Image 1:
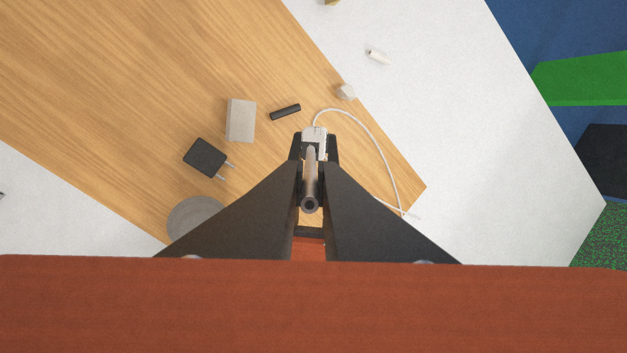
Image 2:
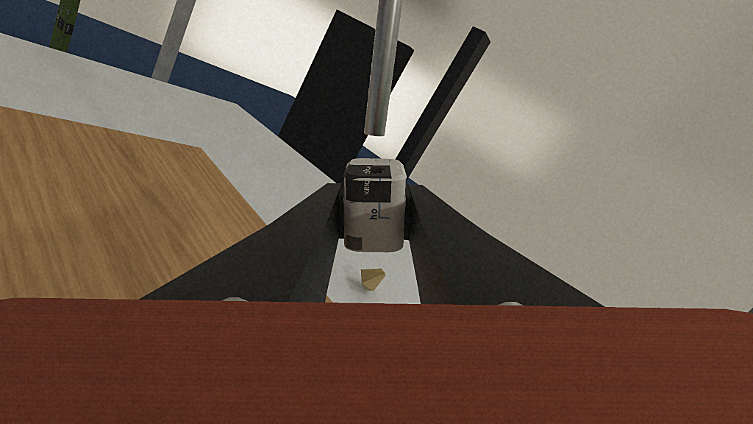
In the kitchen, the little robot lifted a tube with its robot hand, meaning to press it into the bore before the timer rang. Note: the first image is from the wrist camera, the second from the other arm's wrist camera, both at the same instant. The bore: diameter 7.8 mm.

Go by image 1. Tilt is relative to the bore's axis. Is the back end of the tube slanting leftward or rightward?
It slants rightward.
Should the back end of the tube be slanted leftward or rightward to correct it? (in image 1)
It should be slanted leftward.
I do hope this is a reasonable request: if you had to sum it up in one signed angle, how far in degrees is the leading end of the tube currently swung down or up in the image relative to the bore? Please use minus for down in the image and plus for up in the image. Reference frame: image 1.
+2°
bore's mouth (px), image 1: (312, 150)
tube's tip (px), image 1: (310, 149)
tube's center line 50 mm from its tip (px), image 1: (310, 160)
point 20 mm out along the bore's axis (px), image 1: (309, 153)
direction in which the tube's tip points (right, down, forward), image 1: [0.00, -0.23, 0.97]
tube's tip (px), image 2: (374, 134)
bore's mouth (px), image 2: (374, 170)
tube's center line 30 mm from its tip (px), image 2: (386, 37)
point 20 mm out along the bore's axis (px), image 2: (374, 110)
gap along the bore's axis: 11.9 mm
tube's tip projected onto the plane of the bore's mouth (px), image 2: (373, 168)
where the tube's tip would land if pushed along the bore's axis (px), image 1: (312, 148)
